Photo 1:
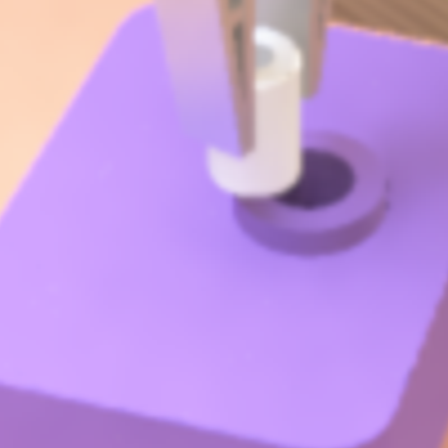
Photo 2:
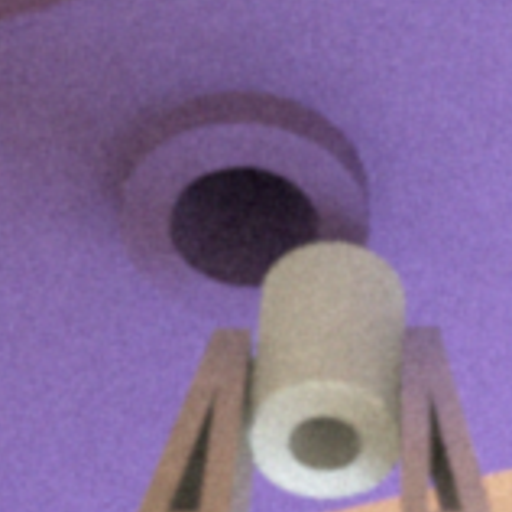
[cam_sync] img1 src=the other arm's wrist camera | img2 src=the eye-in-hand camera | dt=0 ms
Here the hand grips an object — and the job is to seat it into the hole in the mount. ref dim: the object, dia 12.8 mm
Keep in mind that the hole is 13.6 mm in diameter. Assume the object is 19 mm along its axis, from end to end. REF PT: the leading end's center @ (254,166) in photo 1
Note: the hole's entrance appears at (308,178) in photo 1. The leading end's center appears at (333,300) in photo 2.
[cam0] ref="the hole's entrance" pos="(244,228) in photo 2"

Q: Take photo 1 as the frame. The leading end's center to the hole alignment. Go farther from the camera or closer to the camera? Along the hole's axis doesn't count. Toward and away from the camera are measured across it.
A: farther
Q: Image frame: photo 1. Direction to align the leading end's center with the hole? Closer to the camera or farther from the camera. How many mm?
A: 4 mm farther
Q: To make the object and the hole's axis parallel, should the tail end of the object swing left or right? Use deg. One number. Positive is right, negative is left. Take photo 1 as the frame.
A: -2
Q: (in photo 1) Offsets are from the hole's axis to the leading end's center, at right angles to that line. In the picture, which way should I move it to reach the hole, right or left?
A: right
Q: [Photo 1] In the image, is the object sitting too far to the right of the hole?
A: No
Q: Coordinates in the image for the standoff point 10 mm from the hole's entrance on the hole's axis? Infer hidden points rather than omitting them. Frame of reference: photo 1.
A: (307,123)
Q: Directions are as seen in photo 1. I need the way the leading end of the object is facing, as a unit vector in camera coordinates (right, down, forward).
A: [-0.06, 0.63, 0.77]
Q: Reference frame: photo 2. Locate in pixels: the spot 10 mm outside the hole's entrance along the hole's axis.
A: (239,299)
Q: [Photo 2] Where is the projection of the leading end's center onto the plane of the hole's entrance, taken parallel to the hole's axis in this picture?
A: (334,258)
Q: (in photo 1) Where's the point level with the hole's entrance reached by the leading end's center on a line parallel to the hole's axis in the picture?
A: (256,199)
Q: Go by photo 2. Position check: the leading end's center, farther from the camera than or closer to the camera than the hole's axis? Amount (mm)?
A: 3 mm farther
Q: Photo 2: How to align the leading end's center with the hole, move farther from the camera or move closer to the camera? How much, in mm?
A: 3 mm closer
